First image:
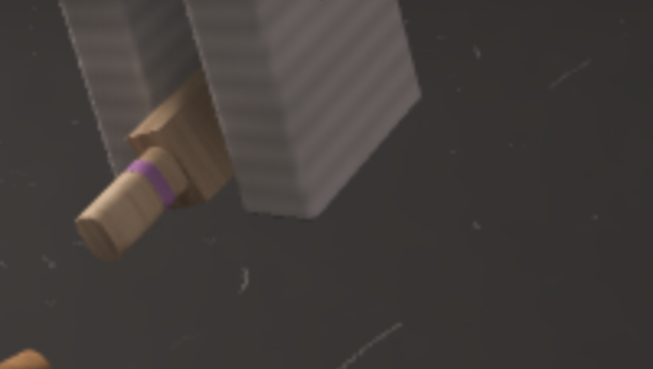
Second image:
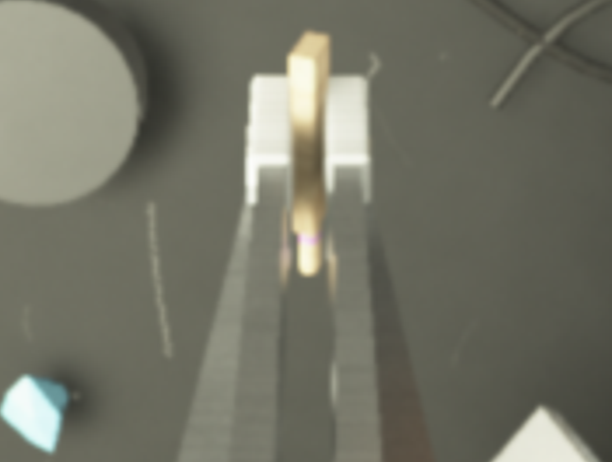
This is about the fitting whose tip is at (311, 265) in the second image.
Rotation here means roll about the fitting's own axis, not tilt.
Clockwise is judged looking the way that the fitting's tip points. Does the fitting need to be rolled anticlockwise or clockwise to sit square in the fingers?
Anticlockwise
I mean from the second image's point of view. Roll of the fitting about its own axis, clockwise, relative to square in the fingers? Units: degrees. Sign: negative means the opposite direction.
20
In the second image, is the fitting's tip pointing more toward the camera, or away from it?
Away
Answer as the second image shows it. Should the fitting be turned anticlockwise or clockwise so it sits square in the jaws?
Anticlockwise
